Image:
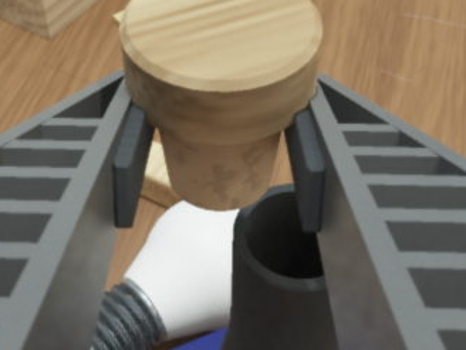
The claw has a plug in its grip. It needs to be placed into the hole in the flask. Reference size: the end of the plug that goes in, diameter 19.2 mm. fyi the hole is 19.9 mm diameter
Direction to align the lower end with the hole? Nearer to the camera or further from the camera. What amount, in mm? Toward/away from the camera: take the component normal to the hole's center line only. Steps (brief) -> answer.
Lower end at x=219, y=171, hole at x=298, y=232
Gap along the axis ≈ 22.1 mm
Pushed straight in, it lands at x=219, y=252
Its miss has a component of 25.4 px nearer to the camera
Scale that way ≈ 4.52 px/mm
Offset = 25.4 / 4.52 = 5.6 mm
Final answer: Further, 5.6 mm

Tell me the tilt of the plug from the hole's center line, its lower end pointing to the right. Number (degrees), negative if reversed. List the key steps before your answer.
Lower end at x=219, y=171
30 mm back along its center line: x=220, y=18
If it were straight, that would be at x=220, y=20
The difference has a component of 0.1 px to the left
At about 7.57 px/mm, that's 0.1 / 7.57 = 0.0 mm
Its top leans asin(0.0 / 30) = 0° that way
Final answer: 0

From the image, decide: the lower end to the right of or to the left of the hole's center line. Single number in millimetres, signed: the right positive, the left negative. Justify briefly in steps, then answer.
Lower end at x=219, y=171, hole at x=298, y=232
Gap along the axis ≈ 22.1 mm
Pushed straight in, it lands at x=219, y=252
Its miss has a component of 77.3 px to the left
Scale that way ≈ 5.54 px/mm
Offset = 77.3 / 5.54 = 14.0 mm
Final answer: -14.0

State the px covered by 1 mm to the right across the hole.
5.5

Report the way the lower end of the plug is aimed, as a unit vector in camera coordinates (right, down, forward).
[0.01, 0.72, 0.70]

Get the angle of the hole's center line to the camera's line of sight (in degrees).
37°
